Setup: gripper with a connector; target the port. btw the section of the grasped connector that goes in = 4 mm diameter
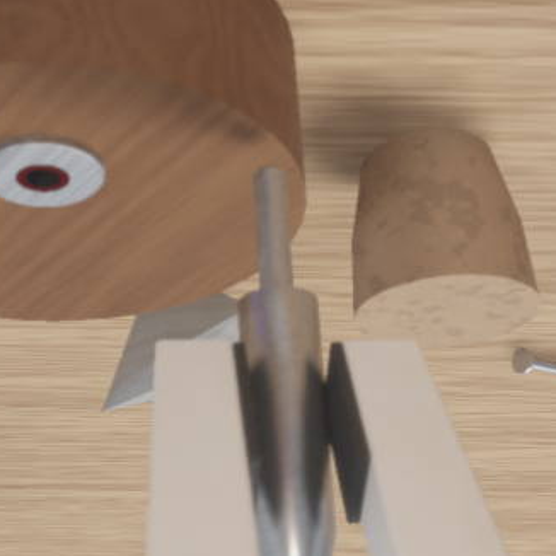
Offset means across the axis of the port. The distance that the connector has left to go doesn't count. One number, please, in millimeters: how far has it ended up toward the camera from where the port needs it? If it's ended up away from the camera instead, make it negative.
+5 mm

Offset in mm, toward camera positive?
5 mm

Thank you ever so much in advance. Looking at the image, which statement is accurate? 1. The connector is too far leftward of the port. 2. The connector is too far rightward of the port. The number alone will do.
2
